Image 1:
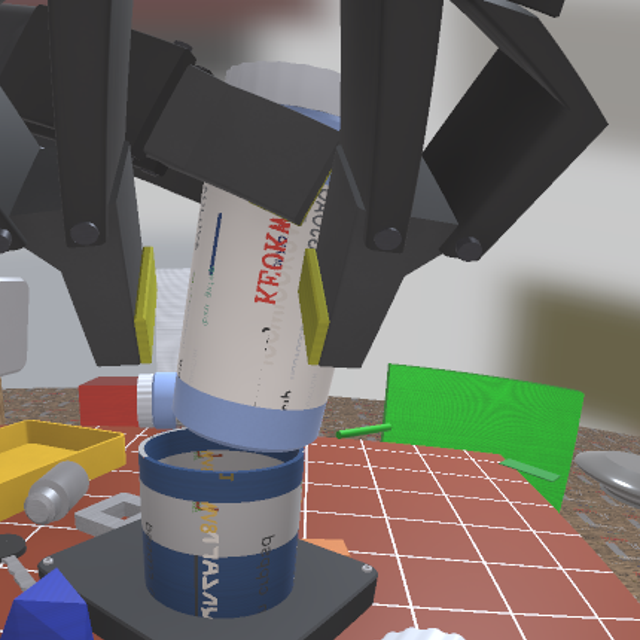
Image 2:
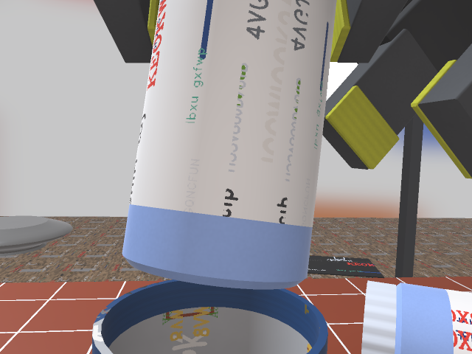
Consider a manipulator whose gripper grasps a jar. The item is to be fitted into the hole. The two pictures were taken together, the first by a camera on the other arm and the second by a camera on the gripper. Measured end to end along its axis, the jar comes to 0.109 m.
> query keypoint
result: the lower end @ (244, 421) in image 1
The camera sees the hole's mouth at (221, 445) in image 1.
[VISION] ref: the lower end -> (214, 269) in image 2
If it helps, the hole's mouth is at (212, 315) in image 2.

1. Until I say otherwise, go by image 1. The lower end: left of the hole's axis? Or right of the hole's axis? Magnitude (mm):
right, 7.6 mm
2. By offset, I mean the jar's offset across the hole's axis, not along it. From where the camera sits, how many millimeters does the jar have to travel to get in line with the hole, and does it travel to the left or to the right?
7.6 mm, to the left
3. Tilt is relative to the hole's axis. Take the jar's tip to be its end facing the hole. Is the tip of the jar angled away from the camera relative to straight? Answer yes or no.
yes
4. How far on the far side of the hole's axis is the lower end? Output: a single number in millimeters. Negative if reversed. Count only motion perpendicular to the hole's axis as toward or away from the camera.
-1.8
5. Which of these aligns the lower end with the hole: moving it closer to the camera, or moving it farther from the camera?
farther
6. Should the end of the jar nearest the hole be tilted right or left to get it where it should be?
right
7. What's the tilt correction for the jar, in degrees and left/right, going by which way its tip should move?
8.5° right
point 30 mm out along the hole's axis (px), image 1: (222, 357)
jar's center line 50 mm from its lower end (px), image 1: (273, 271)
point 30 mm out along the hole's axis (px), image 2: (214, 195)
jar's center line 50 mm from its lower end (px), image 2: (237, 88)
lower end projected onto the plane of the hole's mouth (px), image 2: (213, 302)
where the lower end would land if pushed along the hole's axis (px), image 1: (244, 447)
